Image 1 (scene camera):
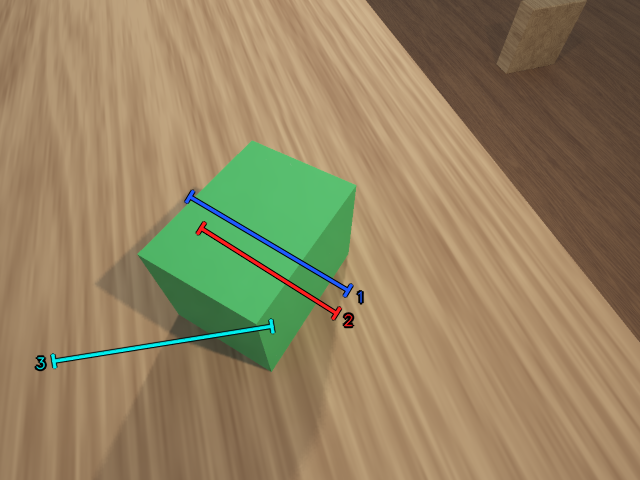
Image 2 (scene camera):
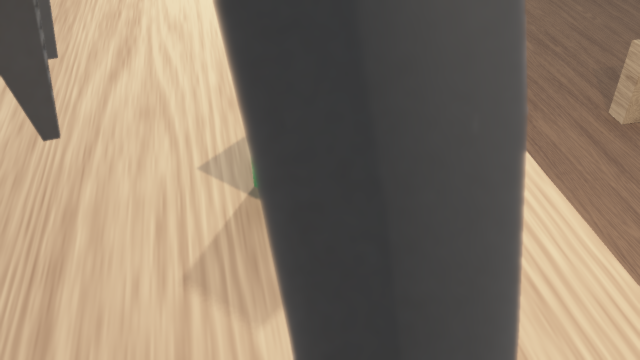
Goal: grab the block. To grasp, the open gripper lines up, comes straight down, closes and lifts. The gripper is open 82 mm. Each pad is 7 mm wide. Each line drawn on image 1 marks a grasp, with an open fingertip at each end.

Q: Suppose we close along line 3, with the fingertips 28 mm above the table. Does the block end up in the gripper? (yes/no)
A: no
